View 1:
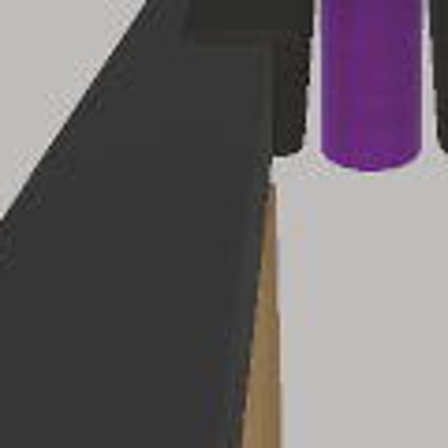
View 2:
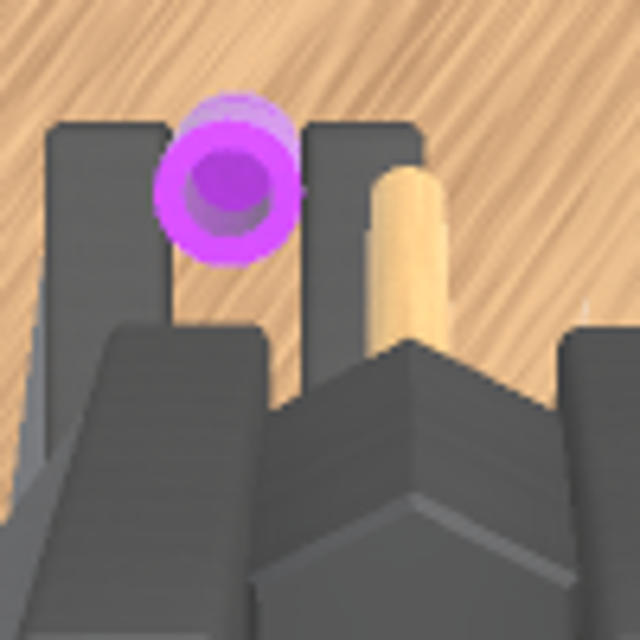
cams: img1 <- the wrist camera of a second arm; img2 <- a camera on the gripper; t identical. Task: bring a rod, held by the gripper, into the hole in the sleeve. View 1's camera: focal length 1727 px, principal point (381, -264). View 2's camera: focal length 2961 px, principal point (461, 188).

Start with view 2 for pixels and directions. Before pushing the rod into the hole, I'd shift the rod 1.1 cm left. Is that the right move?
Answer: Not yet. Swing the rod's tail end 16° toward the top of the picture, pivoting on its tip. Then make that move, and guide it straight in.
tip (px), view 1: (250, 186)
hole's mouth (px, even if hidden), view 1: (371, 146)
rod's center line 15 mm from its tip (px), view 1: (255, 356)
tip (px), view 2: (407, 202)
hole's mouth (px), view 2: (228, 193)
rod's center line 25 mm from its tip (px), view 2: (409, 386)
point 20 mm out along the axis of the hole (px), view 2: (219, 232)
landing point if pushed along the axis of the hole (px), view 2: (405, 195)
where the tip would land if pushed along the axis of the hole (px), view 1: (250, 147)
